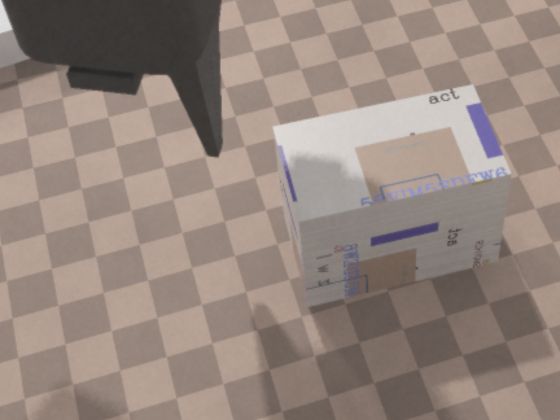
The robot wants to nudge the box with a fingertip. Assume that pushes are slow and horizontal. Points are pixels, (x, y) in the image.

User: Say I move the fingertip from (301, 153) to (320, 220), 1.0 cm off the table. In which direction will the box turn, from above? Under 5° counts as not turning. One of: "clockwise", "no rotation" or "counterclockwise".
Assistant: counterclockwise
